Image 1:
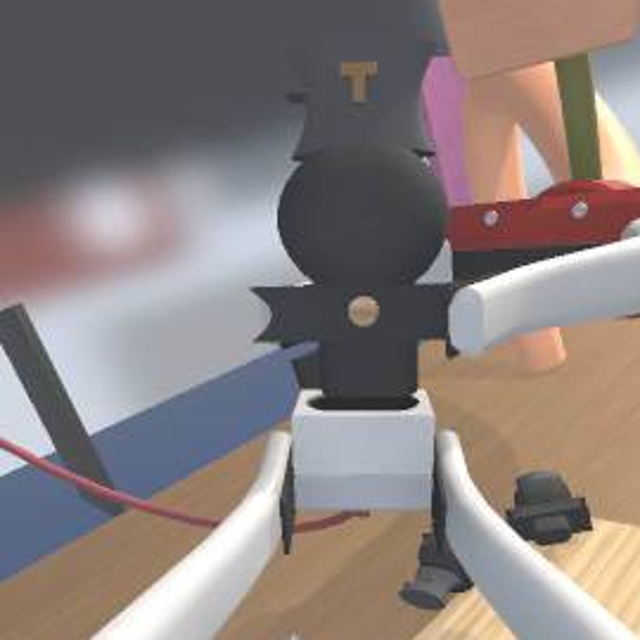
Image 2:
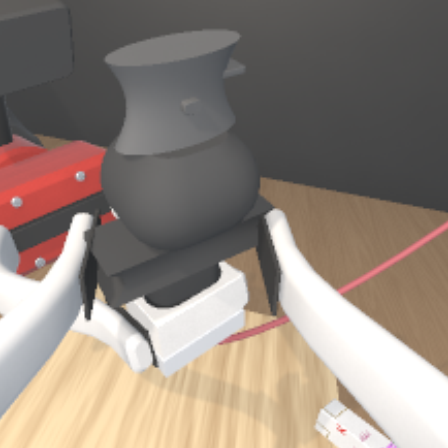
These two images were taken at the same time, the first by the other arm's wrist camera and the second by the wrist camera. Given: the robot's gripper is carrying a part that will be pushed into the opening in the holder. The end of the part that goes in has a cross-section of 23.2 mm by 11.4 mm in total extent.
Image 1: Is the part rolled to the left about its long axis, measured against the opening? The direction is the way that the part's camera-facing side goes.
yes

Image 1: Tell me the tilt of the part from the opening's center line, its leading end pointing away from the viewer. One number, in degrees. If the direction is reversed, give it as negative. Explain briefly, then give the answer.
If it were straight, the part would be seen about 73° from end-on
It's seen about 79° from end-on
Its back end leans 79 - 73 = 6° away from the viewer, so its leading end points toward the viewer
So: -6

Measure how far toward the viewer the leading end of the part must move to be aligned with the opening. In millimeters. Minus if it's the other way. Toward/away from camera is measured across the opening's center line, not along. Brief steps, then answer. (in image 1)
Image 1: leading end at [369, 392], opening at [363, 401]
Image 2: leading end at [182, 283], opening at [182, 281]
Let g be the gap along the axis, d the offset away from image 1's camera, and s the offset to the right in image 1
s ≈ 1.5 mm
In image 1 it looks 2.1 mm out along the axis: 0.95 g + 0.3 d = 2.1
In image 2 it looks -0.6 mm out along the axis: 0.73 g - 0.59 d - 0.34 s = -0.6
Solving: g = 1.6 mm, d = 2.1 mm
So: +2.1

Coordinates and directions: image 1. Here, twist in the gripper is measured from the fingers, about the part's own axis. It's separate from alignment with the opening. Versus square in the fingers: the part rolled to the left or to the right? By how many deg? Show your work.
Across its leading end, its midline runs from [324, 393] to [415, 392]
Square in the fingers, that would run from [333, 388] to [409, 397]
So it's rolled about 29° to the right
So: 29° right

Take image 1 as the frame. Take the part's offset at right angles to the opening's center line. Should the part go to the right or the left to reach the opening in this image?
The left

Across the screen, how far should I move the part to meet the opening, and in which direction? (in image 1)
1.5 mm to the left

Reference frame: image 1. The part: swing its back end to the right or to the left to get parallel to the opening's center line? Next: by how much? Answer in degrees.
1° right
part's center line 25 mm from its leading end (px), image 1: [366, 284]
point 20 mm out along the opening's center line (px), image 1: [362, 316]
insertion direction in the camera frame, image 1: [0.00, 0.95, 0.32]
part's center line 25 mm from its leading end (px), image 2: [180, 219]
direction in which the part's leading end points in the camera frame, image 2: [0.01, 0.79, 0.61]
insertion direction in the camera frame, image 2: [0.09, 0.83, 0.56]
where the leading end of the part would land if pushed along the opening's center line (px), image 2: [182, 287]
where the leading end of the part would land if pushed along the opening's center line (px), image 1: [369, 398]
